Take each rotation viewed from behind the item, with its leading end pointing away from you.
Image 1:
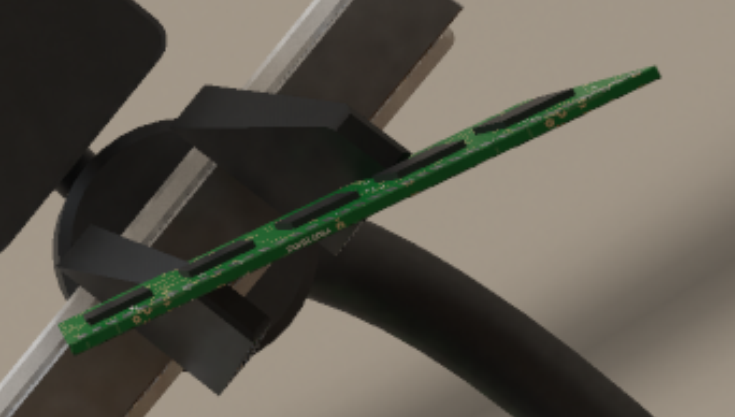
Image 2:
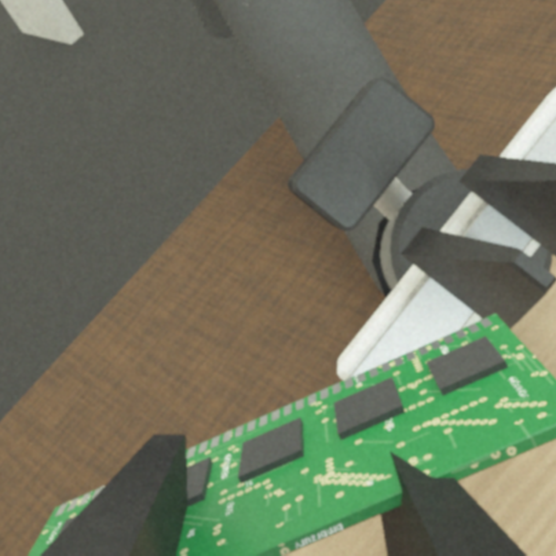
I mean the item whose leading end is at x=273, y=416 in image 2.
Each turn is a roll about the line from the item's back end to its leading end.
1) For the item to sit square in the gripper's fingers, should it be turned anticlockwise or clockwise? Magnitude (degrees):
24.9 degrees clockwise

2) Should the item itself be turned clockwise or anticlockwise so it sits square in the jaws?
Clockwise
